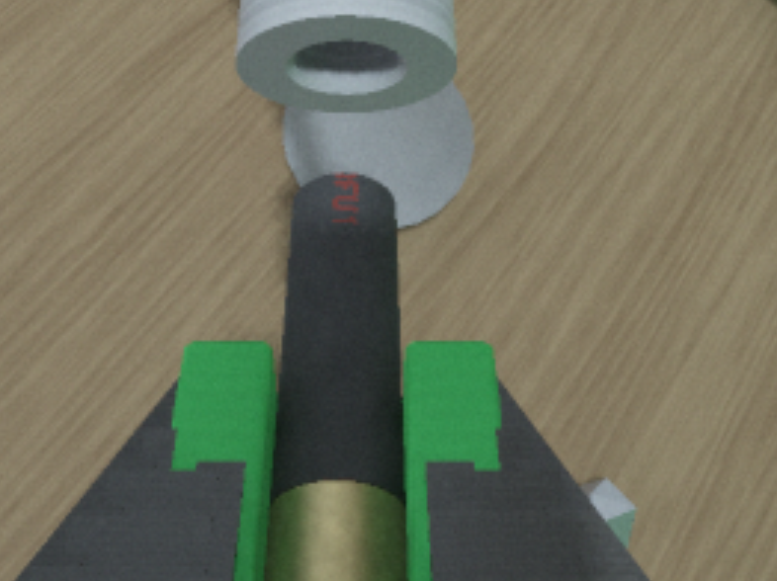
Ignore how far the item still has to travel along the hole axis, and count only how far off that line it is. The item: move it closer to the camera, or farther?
Closer
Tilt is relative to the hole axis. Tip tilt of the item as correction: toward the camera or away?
As correction, the tip should be tilted 21° toward the camera.
